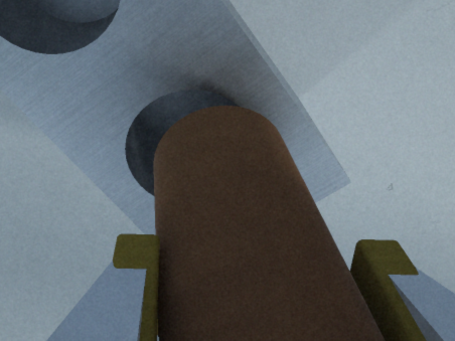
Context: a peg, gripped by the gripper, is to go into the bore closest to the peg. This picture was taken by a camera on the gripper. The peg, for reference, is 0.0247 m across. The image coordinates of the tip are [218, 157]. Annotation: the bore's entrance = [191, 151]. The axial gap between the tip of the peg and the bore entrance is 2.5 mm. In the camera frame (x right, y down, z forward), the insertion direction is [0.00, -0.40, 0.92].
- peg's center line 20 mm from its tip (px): [237, 235]
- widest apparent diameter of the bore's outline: 134 px
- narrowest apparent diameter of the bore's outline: 116 px
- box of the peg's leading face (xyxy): [164, 109, 271, 198]
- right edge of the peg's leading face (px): [271, 150]
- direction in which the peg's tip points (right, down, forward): [-0.07, -0.47, 0.88]
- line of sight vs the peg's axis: 37°
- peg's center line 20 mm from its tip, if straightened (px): [228, 227]
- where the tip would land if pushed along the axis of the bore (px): [217, 150]
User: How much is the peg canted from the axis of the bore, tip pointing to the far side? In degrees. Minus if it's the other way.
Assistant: -5
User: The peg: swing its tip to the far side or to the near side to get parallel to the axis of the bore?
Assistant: far side
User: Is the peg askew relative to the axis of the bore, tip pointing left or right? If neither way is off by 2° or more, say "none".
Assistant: left
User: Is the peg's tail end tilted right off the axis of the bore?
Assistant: yes
